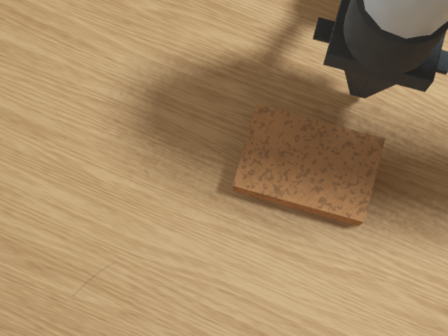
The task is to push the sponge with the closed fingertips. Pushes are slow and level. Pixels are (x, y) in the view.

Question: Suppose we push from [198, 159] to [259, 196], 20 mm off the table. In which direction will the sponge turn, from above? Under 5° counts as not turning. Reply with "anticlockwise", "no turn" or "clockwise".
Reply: anticlockwise
